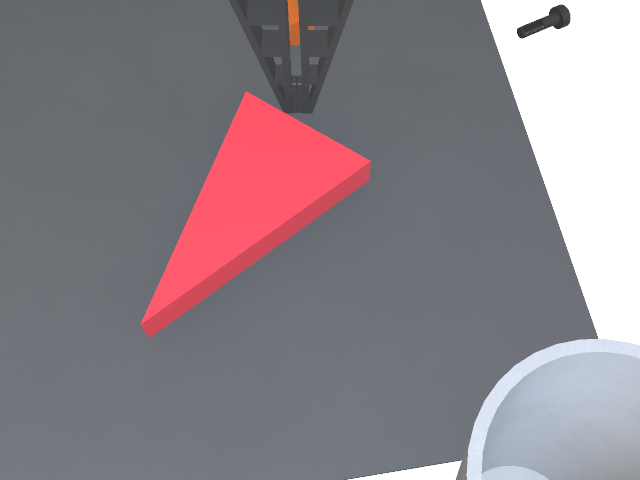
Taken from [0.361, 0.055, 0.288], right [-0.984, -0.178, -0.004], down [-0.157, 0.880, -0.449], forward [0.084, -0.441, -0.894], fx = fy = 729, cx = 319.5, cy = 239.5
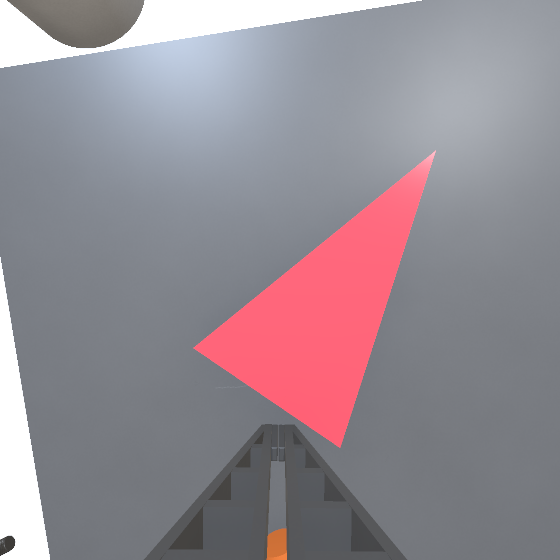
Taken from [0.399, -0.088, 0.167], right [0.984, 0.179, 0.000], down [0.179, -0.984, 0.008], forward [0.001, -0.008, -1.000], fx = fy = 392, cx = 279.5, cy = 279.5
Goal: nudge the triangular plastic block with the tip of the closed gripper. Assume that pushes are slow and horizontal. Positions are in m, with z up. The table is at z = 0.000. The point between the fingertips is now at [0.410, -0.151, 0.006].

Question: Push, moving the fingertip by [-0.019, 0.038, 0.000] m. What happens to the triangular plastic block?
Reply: It slides, and turns clockwise by about 20° (seen from above).

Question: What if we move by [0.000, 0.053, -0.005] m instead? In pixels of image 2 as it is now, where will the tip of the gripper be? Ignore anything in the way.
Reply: [300, 304]

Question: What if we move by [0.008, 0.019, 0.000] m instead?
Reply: [306, 389]

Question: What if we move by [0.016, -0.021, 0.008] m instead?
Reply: [309, 498]
